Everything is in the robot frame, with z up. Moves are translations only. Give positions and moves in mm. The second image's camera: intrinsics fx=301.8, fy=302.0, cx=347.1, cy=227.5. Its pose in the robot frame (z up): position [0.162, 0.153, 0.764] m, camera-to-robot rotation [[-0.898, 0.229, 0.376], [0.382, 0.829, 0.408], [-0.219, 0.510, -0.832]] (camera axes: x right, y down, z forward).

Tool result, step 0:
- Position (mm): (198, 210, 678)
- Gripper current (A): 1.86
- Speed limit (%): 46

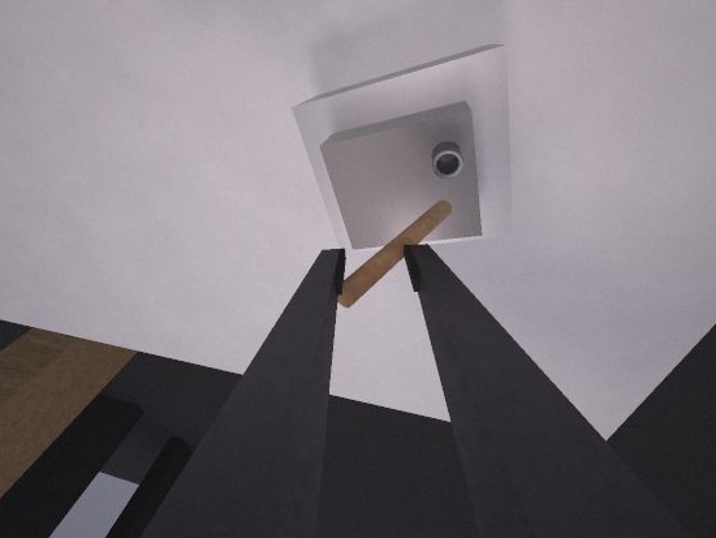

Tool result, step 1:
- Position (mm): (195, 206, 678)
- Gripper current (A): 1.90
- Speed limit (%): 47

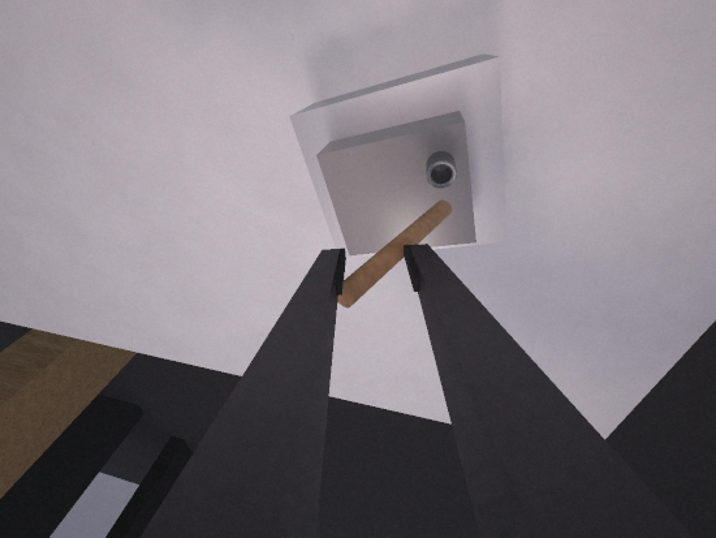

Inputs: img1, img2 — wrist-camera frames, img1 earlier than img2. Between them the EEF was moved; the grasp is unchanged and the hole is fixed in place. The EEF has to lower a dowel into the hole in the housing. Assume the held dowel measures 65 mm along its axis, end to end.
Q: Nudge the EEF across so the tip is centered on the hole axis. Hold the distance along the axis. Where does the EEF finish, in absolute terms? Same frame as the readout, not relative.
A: (193, 194, 678)
